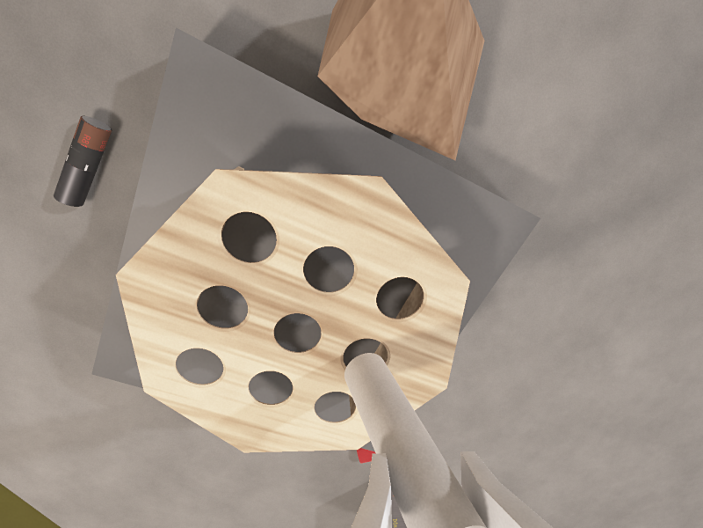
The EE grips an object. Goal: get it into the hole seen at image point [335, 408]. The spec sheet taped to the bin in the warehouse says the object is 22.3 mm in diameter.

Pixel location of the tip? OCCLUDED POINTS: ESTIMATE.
[364, 369]
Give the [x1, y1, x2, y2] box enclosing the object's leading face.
[345, 353, 382, 385]
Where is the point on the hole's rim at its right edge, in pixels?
[356, 406]
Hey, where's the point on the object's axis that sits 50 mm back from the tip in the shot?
[405, 450]
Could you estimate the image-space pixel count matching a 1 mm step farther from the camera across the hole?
1.3
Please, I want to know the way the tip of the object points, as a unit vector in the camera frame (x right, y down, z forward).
[-0.29, -0.36, 0.88]
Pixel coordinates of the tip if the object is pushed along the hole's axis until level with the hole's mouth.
[363, 364]
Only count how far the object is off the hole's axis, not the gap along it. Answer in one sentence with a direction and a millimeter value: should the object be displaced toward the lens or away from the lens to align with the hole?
It should be displaced 29 mm away from the lens.
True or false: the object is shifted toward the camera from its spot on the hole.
True
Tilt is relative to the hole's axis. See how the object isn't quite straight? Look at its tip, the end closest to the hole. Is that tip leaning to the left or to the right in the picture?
Left
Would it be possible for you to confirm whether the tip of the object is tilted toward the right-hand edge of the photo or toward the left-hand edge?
It is tilted toward the left-hand edge.
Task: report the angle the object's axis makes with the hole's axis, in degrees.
13°
